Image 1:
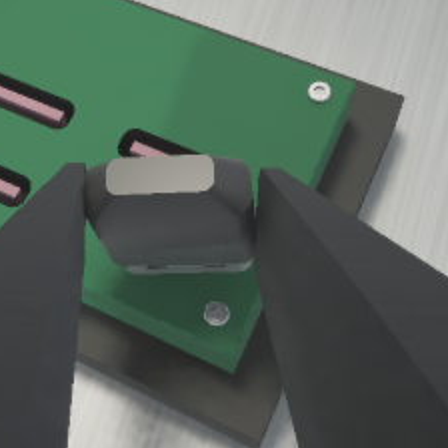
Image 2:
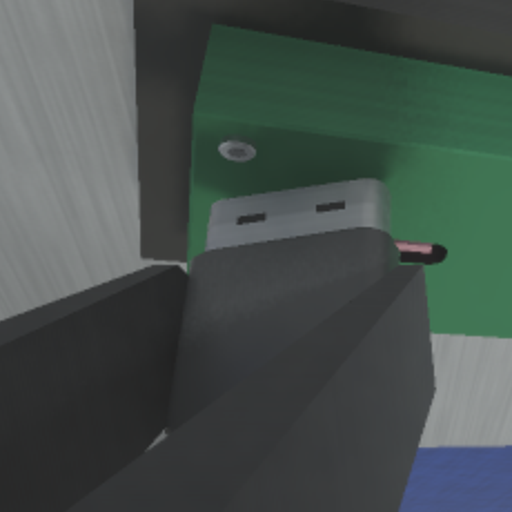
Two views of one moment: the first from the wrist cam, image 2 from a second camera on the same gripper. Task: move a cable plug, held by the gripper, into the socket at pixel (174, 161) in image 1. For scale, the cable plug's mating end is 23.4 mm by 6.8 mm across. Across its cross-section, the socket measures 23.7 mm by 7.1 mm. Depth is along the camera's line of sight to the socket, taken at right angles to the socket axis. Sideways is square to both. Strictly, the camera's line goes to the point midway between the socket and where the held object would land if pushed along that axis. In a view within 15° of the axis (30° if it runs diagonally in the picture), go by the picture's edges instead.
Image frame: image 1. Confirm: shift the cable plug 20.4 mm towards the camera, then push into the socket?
No. That move goes the wrong way. Tilt the cable plug's back end 3° right, pivoting on its tip. Roll it 25° clockwise, as seen from its back end. Move the cable plug 20.4 mm away from the camera. Then push it straight in.
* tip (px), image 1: [187, 255]
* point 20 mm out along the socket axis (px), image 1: [167, 113]
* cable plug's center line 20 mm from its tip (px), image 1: [174, 217]
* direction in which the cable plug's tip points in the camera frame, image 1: [0.19, 0.41, 0.89]
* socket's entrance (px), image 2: [369, 248]
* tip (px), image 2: [302, 201]
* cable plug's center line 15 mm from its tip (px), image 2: [294, 296]
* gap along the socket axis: 3.3 mm
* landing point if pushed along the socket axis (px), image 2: [305, 181]
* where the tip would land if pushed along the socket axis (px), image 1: [188, 260]
